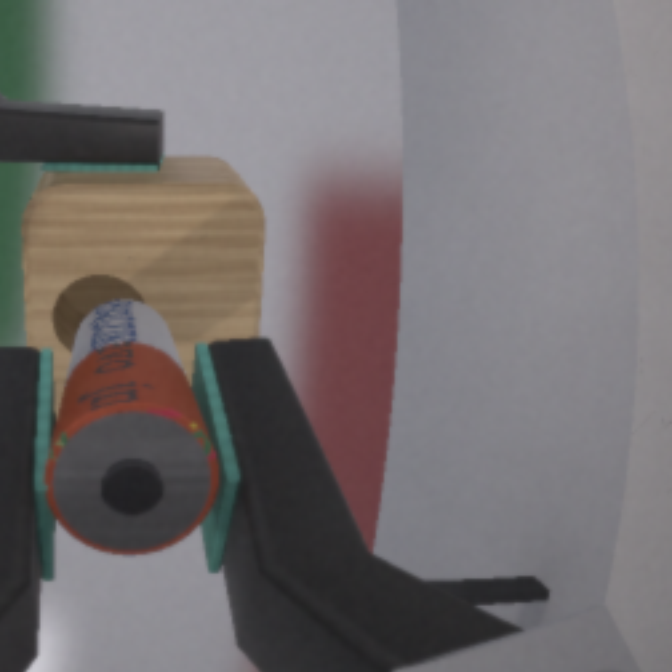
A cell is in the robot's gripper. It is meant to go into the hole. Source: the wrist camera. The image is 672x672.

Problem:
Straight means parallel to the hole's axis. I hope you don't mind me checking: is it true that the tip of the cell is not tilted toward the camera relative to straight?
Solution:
Yes

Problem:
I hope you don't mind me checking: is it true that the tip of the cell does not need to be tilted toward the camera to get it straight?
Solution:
No

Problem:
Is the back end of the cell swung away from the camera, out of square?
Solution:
No

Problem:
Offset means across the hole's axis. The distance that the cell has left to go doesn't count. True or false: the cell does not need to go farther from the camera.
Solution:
True

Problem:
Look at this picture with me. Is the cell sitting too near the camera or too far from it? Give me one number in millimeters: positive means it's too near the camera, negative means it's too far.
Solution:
-2.1 mm

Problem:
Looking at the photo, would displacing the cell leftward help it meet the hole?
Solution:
Yes
